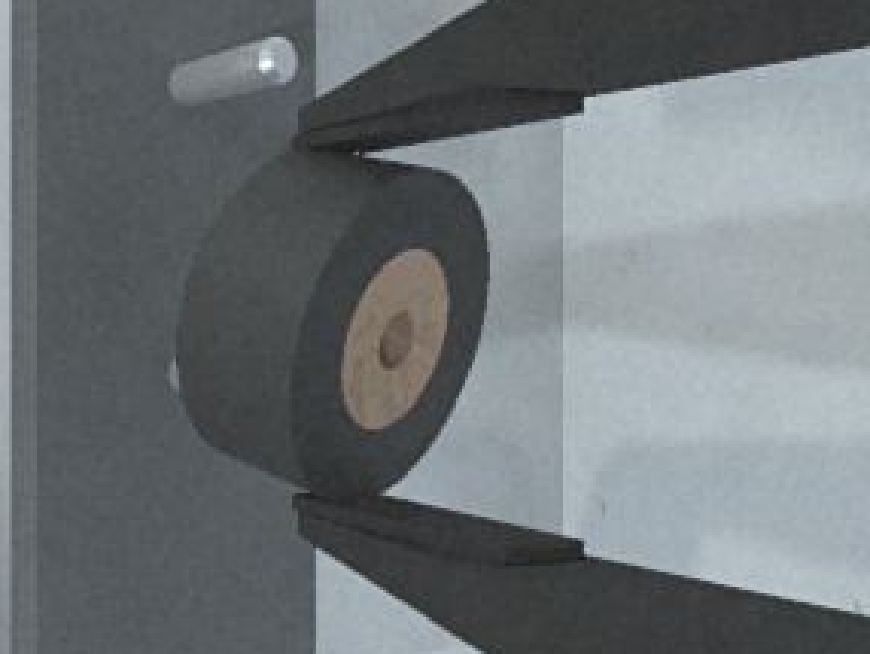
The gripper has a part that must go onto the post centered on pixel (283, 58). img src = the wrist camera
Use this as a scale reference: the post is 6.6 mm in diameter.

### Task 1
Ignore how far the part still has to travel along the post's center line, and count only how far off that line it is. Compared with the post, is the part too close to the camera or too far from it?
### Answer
Too close

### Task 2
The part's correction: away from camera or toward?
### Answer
Away from the camera.

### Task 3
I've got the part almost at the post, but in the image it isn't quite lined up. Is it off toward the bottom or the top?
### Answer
bottom

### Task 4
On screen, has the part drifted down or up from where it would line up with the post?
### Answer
Down

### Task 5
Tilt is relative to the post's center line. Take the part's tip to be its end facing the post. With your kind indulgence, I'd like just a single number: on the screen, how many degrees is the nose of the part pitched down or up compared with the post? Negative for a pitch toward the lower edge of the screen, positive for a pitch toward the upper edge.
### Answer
+16°

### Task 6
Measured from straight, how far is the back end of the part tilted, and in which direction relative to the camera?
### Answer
13°, away from the camera

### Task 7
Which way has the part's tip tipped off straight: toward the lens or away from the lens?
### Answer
Toward the lens, by 13°.
